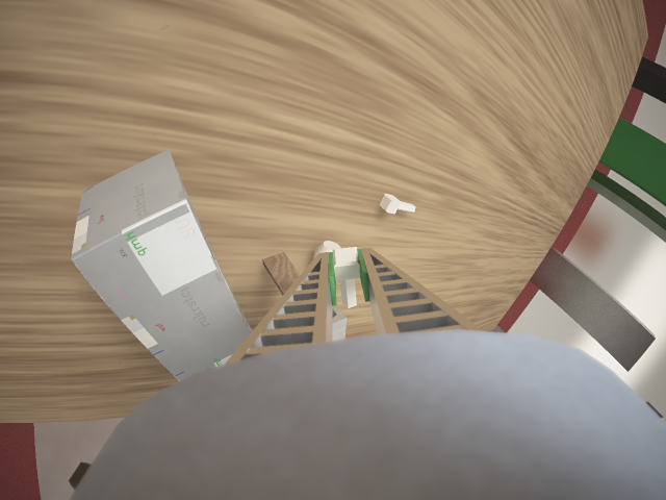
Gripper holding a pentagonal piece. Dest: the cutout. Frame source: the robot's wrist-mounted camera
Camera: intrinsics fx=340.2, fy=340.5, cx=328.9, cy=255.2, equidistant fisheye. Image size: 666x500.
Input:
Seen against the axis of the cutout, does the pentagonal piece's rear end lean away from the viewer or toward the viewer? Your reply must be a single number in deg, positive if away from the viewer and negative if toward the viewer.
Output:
-4.4

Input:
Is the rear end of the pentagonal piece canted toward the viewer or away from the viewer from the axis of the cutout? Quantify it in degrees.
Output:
Toward, 4.4°

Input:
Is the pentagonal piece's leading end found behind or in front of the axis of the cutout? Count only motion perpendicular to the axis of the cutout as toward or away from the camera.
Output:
Behind

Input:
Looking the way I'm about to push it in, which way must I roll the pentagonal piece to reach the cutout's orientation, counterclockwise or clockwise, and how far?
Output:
Counterclockwise, 27.2°.

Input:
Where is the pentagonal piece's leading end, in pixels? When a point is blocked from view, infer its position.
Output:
[350, 302]

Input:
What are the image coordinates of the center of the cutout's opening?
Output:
[328, 313]

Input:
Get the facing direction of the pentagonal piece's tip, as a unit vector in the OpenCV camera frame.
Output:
[0.11, 0.71, 0.70]

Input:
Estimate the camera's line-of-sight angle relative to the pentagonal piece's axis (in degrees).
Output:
37.2°

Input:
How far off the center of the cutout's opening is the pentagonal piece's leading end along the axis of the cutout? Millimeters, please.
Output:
4.7 mm

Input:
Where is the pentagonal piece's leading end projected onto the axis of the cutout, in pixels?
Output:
[328, 307]

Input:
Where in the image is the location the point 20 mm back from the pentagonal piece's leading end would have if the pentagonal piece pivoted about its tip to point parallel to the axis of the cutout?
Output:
[353, 273]

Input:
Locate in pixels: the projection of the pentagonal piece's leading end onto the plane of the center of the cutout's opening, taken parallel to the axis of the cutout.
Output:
[349, 309]
